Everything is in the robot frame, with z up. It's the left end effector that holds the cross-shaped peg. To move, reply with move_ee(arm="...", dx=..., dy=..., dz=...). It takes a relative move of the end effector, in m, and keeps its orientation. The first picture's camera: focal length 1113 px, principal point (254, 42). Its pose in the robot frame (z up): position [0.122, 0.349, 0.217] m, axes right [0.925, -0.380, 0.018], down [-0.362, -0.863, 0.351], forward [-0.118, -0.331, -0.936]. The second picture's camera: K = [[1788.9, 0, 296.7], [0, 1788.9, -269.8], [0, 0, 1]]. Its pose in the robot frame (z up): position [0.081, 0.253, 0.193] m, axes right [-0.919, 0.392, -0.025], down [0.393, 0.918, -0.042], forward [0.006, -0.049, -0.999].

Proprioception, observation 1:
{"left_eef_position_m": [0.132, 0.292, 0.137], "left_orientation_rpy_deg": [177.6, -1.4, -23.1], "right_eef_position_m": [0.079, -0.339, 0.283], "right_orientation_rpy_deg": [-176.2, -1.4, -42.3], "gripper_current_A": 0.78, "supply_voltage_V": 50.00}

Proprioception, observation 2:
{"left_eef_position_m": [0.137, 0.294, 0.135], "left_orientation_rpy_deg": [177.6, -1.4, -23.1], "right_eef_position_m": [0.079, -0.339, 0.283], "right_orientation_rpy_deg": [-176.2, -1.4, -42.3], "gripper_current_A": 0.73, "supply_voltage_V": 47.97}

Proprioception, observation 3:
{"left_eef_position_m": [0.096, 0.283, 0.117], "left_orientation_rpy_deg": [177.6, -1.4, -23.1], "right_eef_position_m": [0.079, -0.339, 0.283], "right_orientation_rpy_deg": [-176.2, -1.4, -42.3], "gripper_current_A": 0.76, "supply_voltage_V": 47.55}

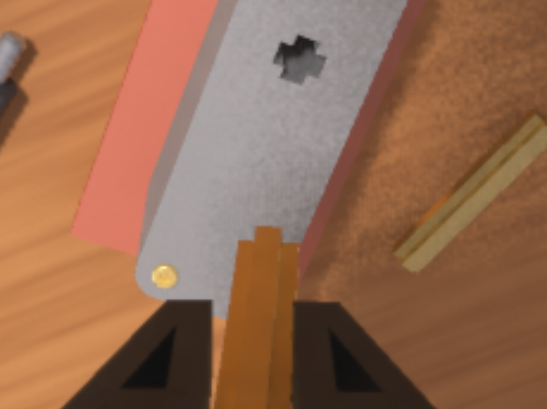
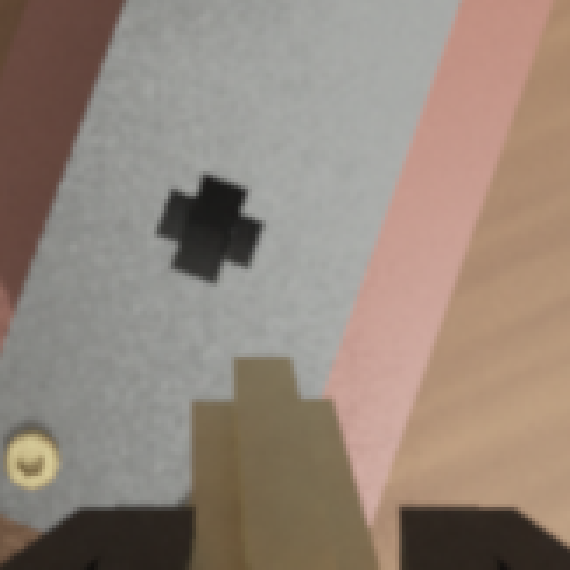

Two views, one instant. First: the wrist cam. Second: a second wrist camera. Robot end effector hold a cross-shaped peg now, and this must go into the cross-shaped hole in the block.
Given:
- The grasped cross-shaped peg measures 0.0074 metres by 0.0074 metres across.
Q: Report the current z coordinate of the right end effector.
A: 0.283 m
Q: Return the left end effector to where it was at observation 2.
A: move_ee(arm="left", dx=0.041, dy=0.011, dz=0.018)
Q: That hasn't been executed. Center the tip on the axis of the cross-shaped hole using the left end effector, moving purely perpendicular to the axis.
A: move_ee(arm="left", dx=0.007, dy=0.000, dz=0.000)
